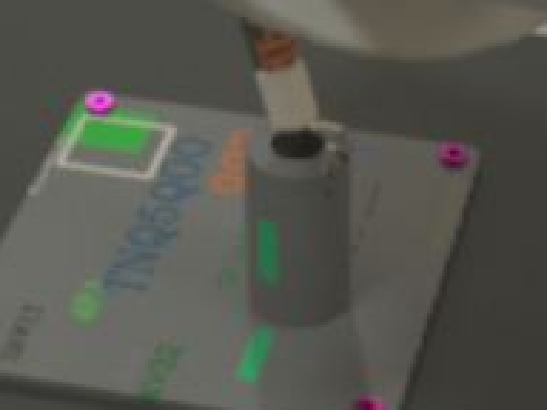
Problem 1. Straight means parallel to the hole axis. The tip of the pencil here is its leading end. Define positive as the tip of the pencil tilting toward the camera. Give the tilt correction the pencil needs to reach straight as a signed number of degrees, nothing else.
-15.4
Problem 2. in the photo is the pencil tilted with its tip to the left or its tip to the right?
right
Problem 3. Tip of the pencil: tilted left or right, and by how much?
Right by 15.7°
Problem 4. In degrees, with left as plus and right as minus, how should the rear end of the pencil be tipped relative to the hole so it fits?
-15.7°
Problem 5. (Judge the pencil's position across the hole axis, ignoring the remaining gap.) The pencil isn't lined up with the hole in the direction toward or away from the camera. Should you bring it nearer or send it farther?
Nearer
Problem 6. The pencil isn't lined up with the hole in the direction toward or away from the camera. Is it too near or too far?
Too far
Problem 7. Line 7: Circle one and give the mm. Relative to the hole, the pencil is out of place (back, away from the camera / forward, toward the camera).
Back, away from the camera, 2.1 mm
